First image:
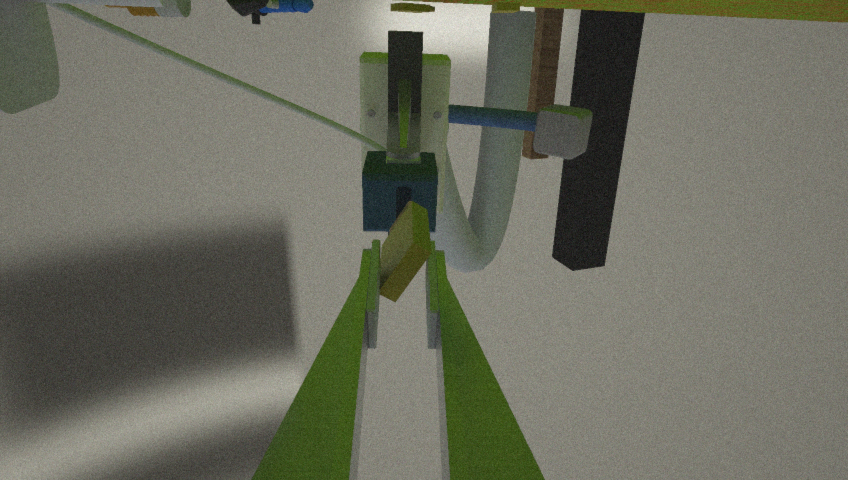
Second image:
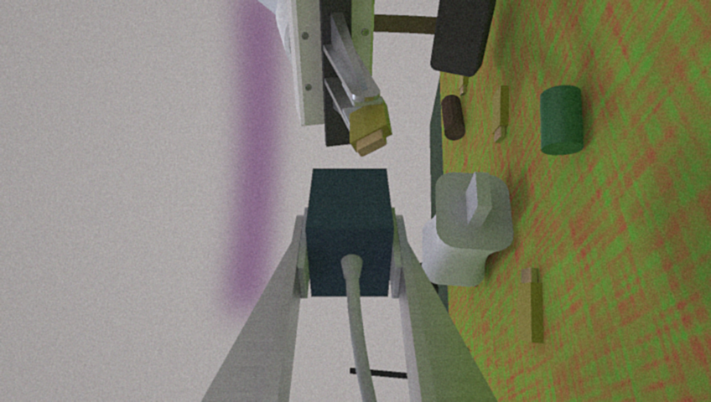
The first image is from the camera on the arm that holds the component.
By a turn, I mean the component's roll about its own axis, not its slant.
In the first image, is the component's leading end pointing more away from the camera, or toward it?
away
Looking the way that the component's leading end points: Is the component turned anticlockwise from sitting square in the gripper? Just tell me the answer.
no
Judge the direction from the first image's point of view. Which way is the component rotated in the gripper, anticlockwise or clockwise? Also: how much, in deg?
clockwise, 31°
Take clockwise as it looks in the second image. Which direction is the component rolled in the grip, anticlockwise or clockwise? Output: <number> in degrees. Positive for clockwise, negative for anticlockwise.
-31
